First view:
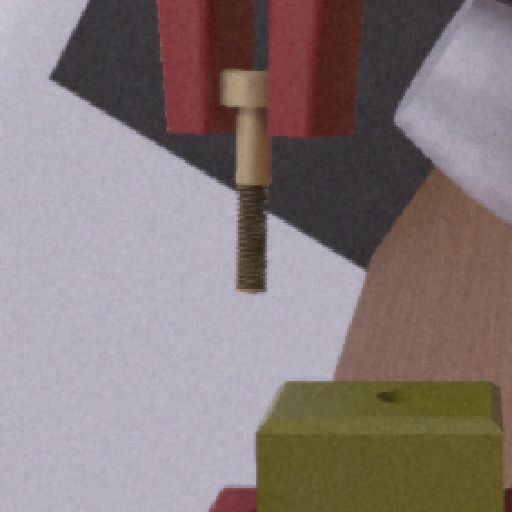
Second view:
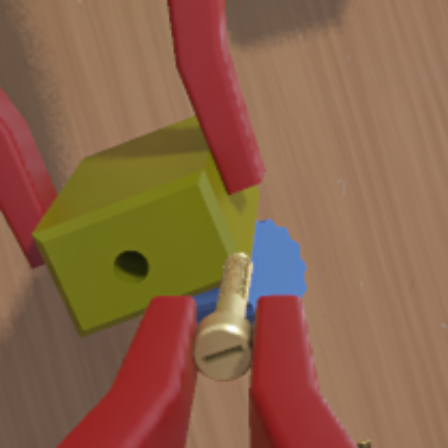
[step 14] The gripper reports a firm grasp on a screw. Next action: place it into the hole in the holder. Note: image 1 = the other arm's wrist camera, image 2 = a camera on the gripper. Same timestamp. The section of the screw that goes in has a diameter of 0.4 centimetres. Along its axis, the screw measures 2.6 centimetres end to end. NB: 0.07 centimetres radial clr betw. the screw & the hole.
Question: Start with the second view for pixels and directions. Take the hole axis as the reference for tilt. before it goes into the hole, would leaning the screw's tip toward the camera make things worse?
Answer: yes

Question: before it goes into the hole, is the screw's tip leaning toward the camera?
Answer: yes

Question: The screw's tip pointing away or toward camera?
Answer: toward

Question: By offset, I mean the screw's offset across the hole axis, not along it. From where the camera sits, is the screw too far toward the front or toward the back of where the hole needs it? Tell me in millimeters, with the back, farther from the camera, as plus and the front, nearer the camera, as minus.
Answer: -9 mm

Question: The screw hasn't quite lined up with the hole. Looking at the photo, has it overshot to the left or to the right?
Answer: It has overshot to the right.

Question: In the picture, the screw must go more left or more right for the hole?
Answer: More left

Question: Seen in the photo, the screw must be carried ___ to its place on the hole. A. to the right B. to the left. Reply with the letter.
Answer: B
